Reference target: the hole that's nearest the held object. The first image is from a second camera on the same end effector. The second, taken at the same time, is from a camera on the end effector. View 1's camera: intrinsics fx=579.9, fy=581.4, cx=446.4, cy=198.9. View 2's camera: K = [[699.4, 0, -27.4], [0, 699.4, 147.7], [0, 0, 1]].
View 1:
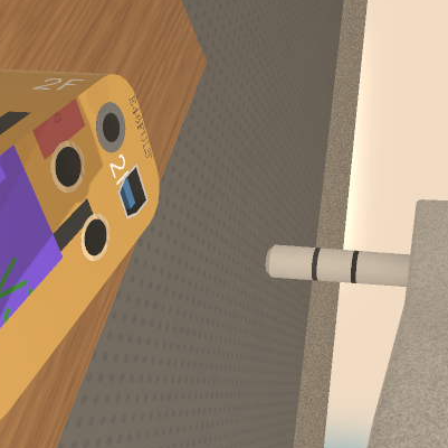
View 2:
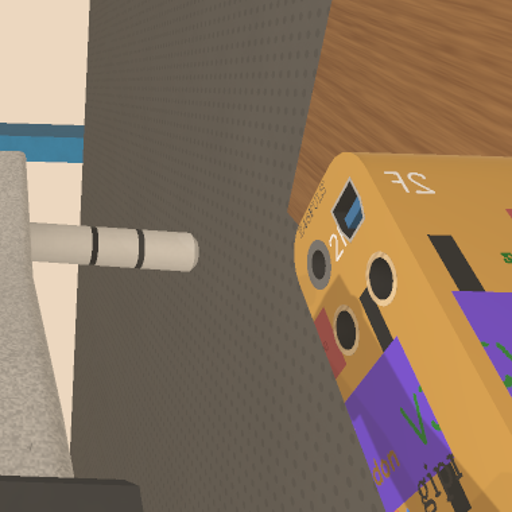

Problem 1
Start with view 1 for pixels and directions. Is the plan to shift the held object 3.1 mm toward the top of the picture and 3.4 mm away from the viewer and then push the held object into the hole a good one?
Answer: No. That move goes the wrong way. Tilt the held object's rear end 2.0 degrees toward the viewer, pivoting on its leading end. Shift the held object 3.1 mm toward the top of the picture and 3.4 mm toward the viewer. Then slide it straight in.

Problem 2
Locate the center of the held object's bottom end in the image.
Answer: (268, 260)

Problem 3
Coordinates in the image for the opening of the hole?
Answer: (95, 237)

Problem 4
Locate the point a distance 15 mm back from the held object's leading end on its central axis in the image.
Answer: (345, 266)

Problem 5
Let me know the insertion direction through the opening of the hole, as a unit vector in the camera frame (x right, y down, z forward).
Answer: [-1.00, -0.04, 0.00]

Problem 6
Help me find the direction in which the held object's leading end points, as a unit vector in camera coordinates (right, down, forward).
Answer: [-1.00, -0.08, -0.03]

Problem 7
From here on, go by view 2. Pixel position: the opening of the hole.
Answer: (381, 278)

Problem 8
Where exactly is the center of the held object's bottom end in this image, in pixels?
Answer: (194, 252)

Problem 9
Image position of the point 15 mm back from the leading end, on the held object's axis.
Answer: (103, 246)

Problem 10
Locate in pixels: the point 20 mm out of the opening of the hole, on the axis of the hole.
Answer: (261, 274)

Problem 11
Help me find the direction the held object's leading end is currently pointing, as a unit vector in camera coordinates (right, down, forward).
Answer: [1.00, 0.07, 0.02]

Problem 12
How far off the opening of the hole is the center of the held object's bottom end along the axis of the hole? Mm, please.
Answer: 32.3 mm

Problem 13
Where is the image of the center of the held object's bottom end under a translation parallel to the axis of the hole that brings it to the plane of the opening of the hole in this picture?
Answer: (390, 258)

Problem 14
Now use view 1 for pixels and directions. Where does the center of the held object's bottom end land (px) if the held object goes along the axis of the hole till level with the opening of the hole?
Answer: (104, 253)
